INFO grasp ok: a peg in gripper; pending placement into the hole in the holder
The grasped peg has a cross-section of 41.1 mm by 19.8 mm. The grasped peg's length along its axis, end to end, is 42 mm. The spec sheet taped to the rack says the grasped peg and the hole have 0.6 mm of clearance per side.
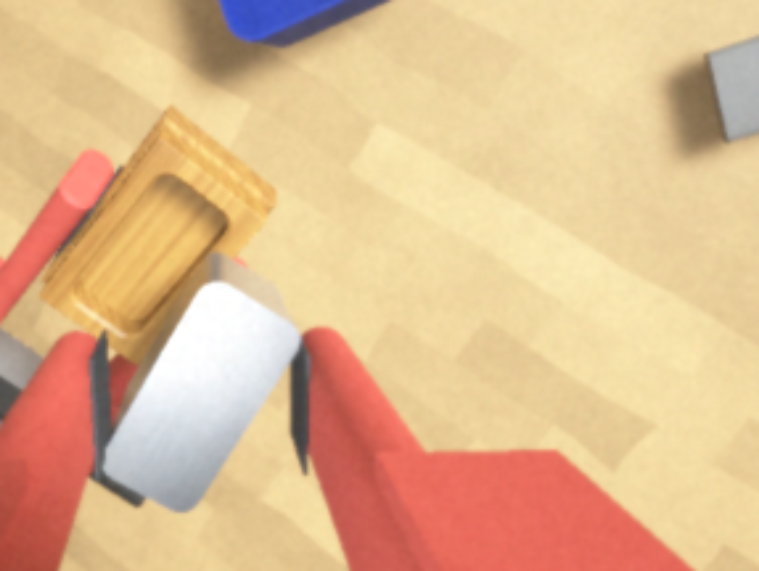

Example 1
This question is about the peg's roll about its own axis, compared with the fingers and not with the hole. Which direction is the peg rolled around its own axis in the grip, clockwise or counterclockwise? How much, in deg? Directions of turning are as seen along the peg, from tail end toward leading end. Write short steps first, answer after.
Across its leading end, its midline runs from [164, 323] to [238, 366]
Square in the fingers, that would run from [158, 345] to [244, 344]
So it's rolled about 32° clockwise
Answer: clockwise, 32°

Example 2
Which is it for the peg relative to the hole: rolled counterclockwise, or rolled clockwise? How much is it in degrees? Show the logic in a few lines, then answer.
Across its leading end, its midline runs from [164, 323] to [238, 366]
Matched to the hole, that would run from [167, 318] to [235, 370]
So it's rolled about 8° counterclockwise
Answer: counterclockwise, 8°

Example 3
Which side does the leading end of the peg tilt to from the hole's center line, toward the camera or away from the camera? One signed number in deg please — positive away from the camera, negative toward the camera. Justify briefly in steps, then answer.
If it were straight, the peg would be seen about 30° from end-on
It's seen about 14° from end-on
Its tail end leans 30 - 14 = 16° toward the camera, so its leading end points away from the camera
Answer: 16

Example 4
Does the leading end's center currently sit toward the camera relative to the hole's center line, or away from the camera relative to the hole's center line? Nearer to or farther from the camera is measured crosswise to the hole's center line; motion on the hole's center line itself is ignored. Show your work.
Leading end at [201, 344], hole at [147, 261]
Gap along the axis ≈ 20.0 mm
Pushed straight in, it lands at [208, 305]
Its miss has a component of 26.8 px away from the camera
Scale that way ≈ 3.61 px/mm
Offset = 26.8 / 3.61 = 7.4 mm
Answer: away

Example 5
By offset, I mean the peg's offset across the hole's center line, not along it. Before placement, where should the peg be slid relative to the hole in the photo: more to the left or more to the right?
It should be slid more to the left.

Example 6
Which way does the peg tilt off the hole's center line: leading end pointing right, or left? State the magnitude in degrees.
0°
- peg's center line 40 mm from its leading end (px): [198, 398]
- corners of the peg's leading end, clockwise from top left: [210, 245], [285, 290], [193, 437], [120, 397]
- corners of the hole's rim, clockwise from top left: [164, 170], [234, 224], [132, 342], [66, 295]
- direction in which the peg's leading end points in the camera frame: [0.02, -0.24, 0.97]
